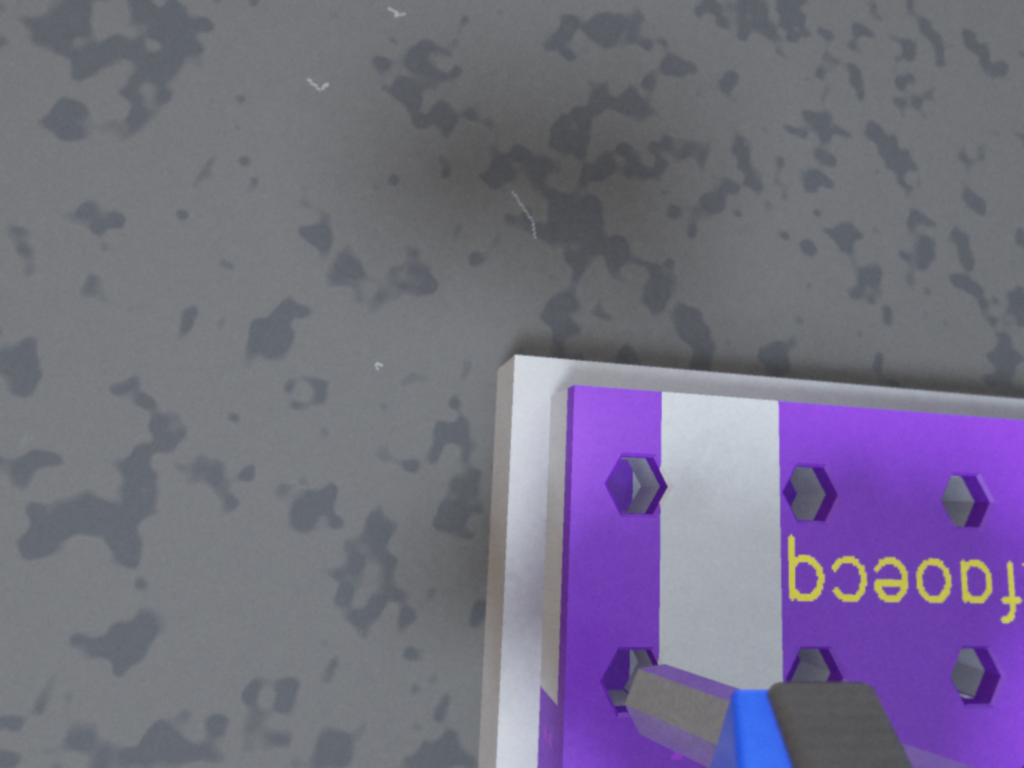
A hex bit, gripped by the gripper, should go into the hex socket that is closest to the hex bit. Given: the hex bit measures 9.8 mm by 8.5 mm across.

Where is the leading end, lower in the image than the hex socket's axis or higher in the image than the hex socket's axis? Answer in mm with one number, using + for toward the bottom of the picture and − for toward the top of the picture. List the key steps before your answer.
Leading end at [649, 697], hex socket at [636, 681]
Gap along the axis ≈ 9.4 mm
Pushed straight in, it lands at [624, 678]
Its miss has a component of 4.4 px toward the top of the picture
Scale that way ≈ 6.87 px/mm
Offset = 4.4 / 6.87 = 0.6 mm
Final answer: -0.6

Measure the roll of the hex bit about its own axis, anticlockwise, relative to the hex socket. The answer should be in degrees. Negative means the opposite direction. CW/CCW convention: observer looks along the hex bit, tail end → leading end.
+3

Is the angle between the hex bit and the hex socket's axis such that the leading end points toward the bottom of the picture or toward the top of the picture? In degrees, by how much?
0 deg
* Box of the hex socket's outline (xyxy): [605, 650, 666, 713]
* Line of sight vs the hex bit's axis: 43 deg
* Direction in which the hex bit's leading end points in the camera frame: [-0.49, 0.13, 0.86]
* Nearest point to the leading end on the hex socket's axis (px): [662, 701]
